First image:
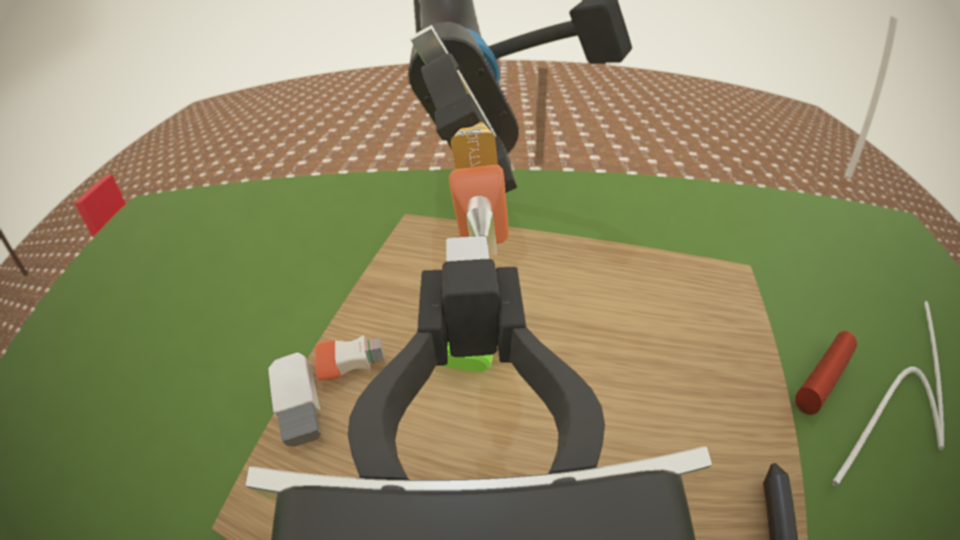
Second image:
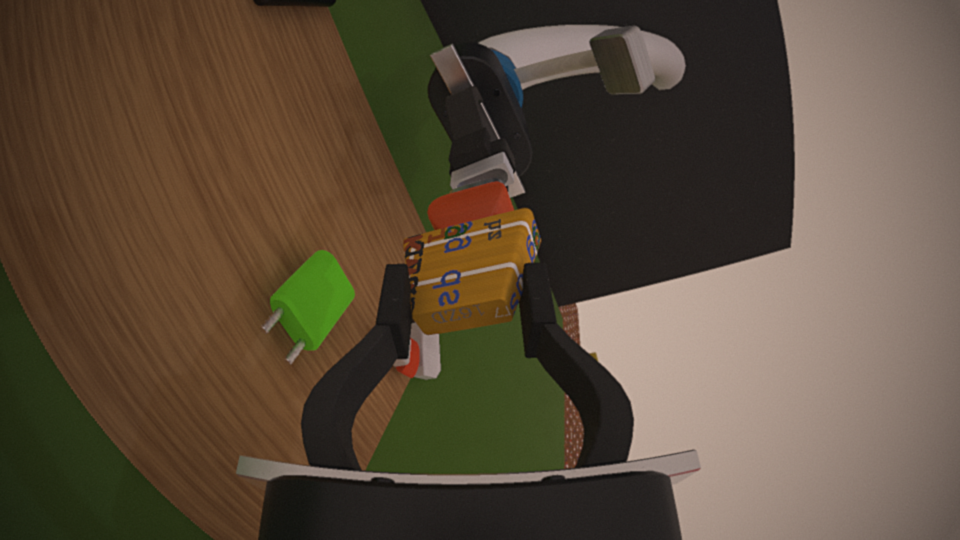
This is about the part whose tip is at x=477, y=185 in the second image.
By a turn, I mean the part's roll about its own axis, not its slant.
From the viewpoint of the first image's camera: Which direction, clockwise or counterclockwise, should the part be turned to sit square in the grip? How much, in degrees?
20° counterclockwise
